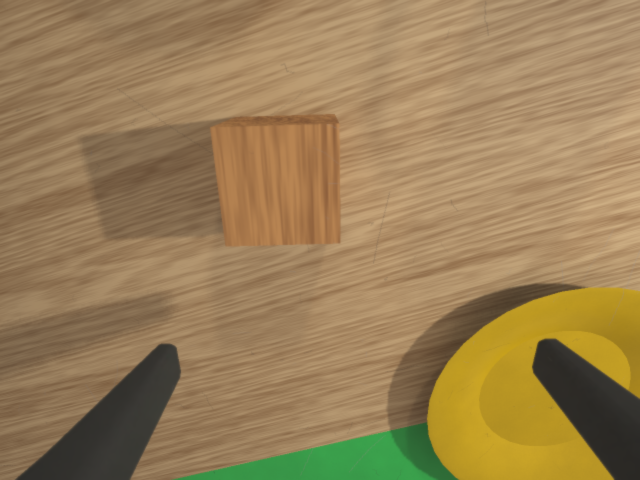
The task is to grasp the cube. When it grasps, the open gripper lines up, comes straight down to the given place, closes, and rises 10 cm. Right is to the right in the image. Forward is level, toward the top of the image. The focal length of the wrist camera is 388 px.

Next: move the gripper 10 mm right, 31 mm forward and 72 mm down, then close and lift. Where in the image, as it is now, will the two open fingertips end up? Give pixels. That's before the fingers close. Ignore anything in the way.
(248, 191) and (487, 188)

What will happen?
A finger hits the cube on the way in.
